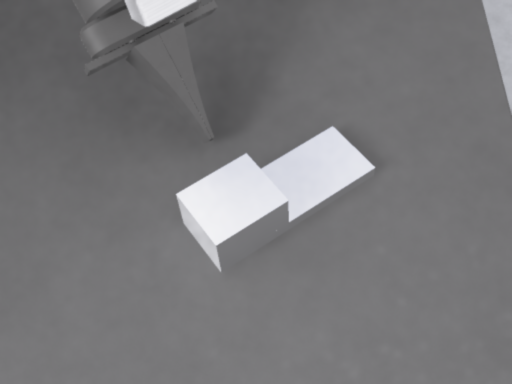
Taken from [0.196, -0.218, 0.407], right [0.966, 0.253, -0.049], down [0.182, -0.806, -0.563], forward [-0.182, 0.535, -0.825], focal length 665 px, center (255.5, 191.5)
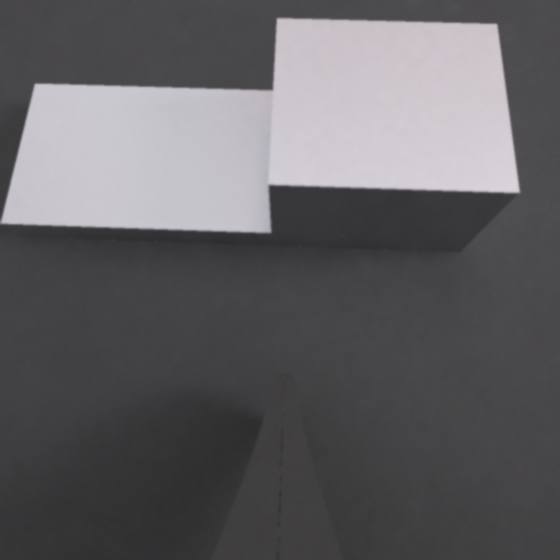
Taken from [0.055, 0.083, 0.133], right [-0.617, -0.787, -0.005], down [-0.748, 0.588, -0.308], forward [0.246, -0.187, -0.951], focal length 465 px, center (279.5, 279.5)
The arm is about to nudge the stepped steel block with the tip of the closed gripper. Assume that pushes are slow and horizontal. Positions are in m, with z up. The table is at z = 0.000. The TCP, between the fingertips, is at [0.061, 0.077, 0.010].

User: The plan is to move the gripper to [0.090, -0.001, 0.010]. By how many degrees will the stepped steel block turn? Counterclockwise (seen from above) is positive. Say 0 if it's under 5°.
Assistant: 25

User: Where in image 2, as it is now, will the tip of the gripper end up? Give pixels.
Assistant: [426, 156]

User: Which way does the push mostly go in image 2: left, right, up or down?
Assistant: up

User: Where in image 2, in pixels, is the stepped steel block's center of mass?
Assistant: [311, 149]
